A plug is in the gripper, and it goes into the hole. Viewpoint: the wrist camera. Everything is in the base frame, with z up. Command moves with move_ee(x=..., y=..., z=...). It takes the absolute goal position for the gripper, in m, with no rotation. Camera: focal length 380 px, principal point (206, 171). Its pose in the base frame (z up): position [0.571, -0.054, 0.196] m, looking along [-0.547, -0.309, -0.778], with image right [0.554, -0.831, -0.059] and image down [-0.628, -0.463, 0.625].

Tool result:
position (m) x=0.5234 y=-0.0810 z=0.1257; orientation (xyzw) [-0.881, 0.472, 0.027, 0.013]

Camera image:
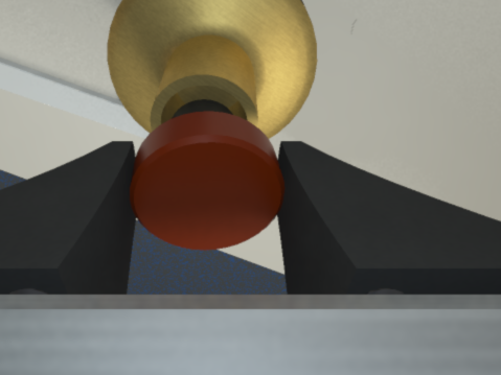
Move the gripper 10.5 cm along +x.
move_ee(x=0.6284, y=-0.0810, z=0.1257)

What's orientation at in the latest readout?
[-0.881, 0.472, 0.027, 0.013]
